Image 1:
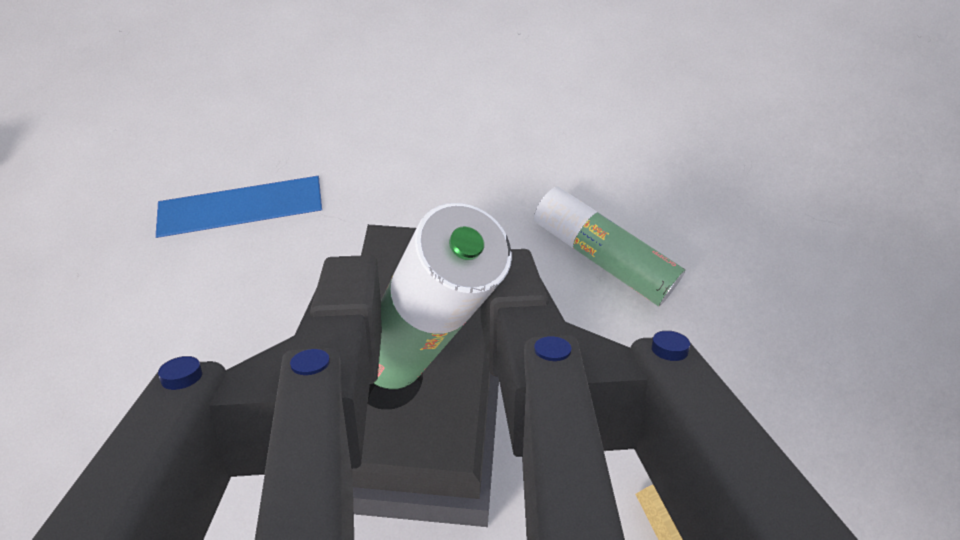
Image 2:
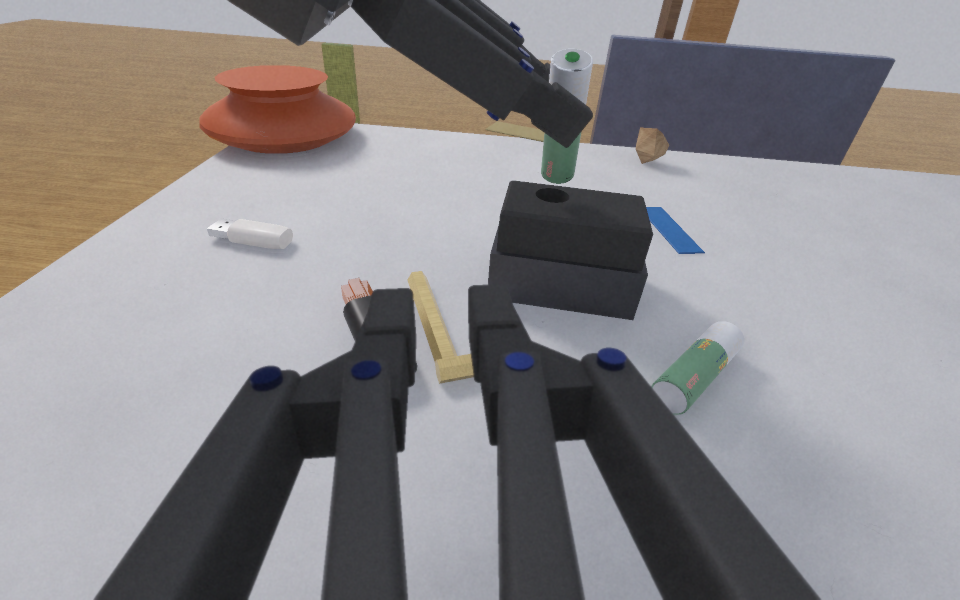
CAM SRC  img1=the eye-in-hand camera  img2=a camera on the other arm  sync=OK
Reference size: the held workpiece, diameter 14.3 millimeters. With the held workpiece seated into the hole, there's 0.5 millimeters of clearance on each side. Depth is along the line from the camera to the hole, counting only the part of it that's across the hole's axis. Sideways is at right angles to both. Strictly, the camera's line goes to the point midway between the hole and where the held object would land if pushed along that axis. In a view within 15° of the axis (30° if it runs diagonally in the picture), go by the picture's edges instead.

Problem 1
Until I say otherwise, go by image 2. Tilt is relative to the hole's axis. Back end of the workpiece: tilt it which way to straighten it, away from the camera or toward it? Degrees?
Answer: Away from the camera, 19.4°
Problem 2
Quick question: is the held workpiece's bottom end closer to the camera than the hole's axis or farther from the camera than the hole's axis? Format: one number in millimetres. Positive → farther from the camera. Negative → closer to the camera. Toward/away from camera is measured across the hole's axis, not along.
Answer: -1.9
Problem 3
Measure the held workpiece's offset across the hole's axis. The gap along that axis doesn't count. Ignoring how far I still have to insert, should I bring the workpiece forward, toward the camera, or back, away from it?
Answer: I should bring it back.
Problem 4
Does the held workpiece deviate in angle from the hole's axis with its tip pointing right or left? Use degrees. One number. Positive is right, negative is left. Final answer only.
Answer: 1.6
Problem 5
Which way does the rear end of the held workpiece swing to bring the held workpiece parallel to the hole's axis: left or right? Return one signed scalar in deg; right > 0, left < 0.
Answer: 1.6
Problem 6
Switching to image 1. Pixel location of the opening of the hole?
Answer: (389, 376)
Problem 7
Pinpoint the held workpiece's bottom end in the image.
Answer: (391, 355)
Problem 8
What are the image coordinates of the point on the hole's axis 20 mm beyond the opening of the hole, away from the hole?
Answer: (376, 339)
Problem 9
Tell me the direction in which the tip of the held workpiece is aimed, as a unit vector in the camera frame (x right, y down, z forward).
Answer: [-0.33, 0.43, 0.84]
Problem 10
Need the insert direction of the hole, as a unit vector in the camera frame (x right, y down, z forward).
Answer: [0.00, 0.51, 0.86]
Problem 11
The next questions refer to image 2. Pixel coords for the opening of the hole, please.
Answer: (552, 195)
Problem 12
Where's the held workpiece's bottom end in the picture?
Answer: (557, 173)
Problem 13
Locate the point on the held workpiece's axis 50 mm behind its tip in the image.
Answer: (572, 58)
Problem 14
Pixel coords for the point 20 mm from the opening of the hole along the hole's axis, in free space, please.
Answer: (559, 151)
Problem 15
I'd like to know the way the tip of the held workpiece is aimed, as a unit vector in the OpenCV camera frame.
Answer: [0.03, 0.56, 0.83]
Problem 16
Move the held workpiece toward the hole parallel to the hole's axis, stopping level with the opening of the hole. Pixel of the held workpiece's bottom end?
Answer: (553, 197)
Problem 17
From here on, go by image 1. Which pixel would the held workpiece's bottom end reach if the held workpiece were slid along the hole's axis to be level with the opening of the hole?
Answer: (397, 375)
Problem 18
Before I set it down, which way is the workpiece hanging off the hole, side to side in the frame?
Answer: Right
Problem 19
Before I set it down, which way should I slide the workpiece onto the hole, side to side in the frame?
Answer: Left
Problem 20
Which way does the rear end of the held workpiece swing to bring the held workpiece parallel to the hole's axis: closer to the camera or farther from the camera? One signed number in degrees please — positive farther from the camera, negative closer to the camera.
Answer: 10.7
